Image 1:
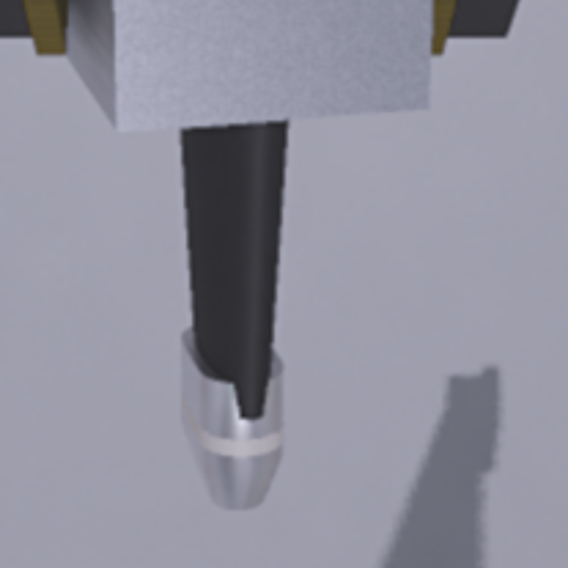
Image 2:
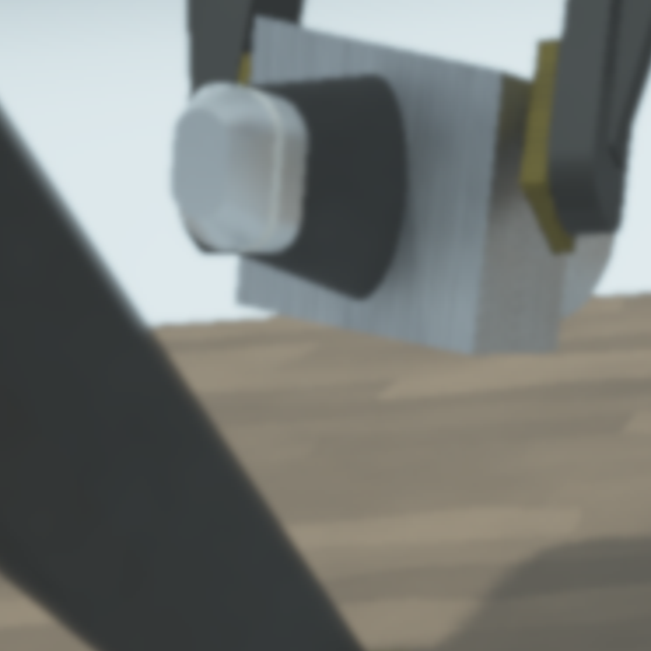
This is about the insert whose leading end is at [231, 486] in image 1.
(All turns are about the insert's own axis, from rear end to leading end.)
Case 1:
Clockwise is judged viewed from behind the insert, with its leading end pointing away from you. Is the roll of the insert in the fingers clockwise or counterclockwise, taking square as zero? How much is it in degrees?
14.4° counterclockwise
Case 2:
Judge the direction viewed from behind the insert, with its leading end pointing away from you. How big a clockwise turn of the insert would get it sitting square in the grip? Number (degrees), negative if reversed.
14.4
